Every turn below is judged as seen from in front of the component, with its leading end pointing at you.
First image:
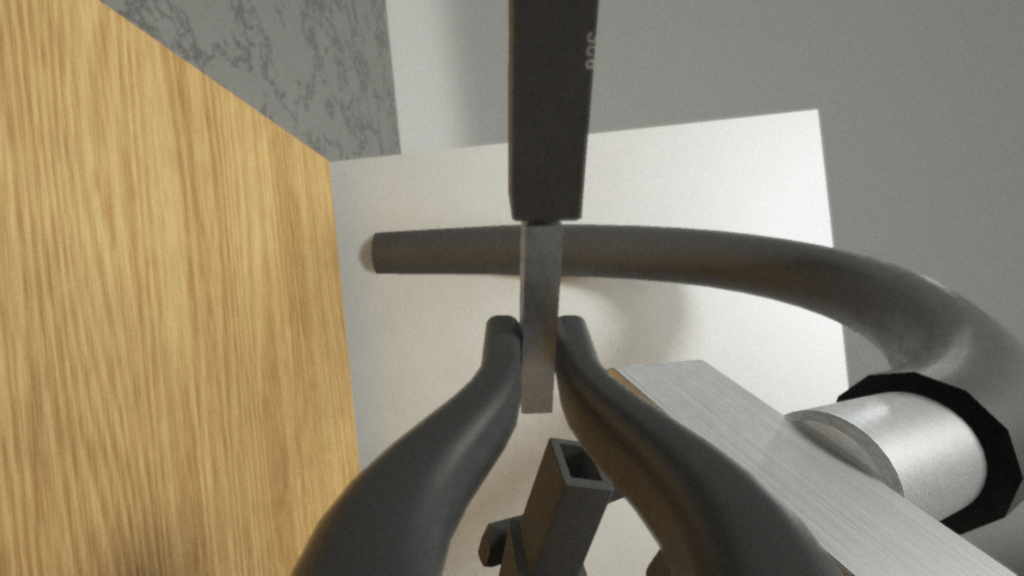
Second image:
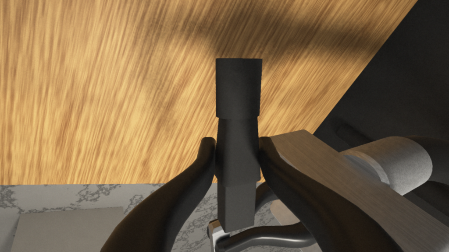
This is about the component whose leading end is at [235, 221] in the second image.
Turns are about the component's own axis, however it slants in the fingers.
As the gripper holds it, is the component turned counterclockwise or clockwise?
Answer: clockwise
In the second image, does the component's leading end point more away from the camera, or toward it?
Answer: away
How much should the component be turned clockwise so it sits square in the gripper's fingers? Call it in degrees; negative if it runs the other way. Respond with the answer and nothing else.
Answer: -21
